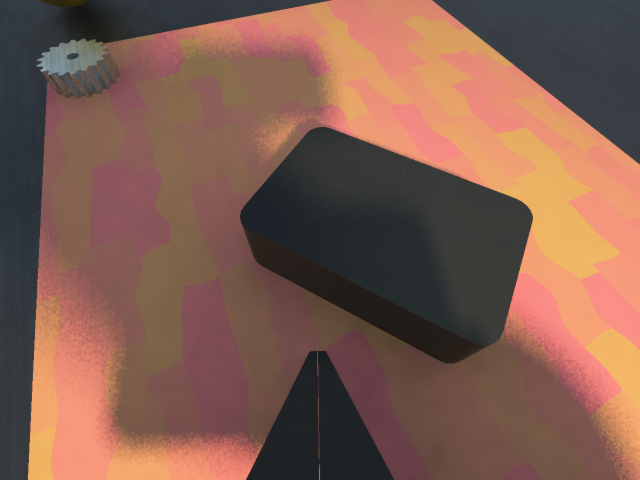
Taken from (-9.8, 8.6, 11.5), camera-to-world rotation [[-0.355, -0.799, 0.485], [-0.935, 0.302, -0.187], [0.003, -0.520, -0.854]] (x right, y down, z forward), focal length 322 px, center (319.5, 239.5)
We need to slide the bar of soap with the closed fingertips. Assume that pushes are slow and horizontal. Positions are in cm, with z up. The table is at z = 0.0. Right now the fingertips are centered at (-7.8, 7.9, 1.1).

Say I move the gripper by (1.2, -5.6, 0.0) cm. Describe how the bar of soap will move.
It slides, and turns counterclockwise by about 30° (seen from above).
